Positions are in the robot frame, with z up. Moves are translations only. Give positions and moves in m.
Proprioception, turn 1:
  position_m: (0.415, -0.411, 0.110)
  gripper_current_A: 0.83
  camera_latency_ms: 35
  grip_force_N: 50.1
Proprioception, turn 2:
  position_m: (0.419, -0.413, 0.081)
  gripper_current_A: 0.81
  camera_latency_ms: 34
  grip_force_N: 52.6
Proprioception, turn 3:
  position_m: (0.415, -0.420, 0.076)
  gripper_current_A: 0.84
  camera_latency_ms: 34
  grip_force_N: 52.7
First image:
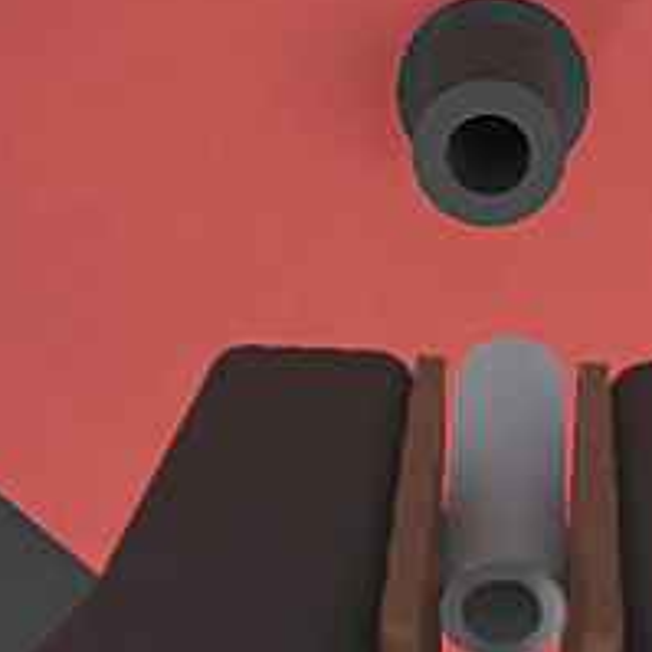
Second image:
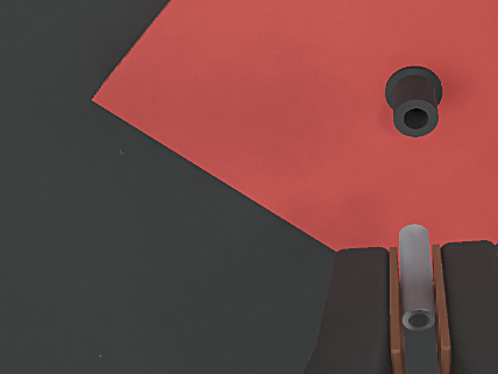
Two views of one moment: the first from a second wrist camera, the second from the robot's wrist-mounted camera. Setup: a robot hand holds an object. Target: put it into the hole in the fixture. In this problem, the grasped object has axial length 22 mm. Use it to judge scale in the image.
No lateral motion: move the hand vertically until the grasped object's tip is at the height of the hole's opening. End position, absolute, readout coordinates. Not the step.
(0.415, -0.420, 0.037)
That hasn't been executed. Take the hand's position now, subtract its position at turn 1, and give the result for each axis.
(0.000, -0.009, -0.034)
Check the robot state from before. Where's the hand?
(0.415, -0.420, 0.076)
